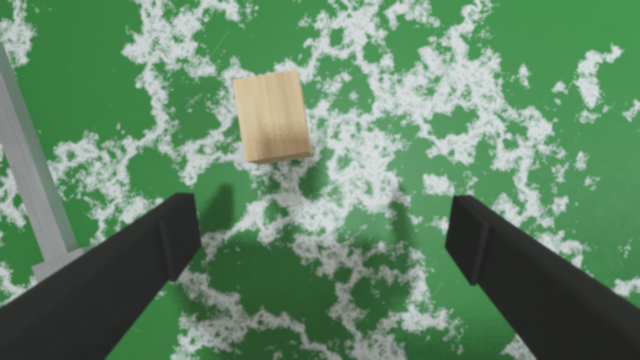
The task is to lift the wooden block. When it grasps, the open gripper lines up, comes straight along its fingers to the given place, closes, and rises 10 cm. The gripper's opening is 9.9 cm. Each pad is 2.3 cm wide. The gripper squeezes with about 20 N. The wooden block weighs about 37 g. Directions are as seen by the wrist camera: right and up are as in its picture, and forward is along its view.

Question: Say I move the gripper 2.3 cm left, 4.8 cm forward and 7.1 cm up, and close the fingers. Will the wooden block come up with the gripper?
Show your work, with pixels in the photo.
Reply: Open fingertips: (192, 80) and (369, 81)
Their height above the table: 3.5 cm
Way in: clear.
The fingers overlap it by 0.6 cm from their tips.
Width at the pads: 3.6 cm
Once gripped, the pads press on it head-on.
Weight: about 37 g
Center of mass: (276, 122)
The pads can hold that.
Answer: Yes
